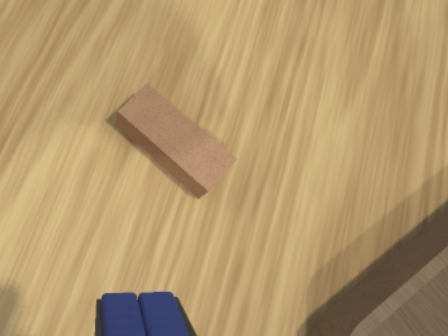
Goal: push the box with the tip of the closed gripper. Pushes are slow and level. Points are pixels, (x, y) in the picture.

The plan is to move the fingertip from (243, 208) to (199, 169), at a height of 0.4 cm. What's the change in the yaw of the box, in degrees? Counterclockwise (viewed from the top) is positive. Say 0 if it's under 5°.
0
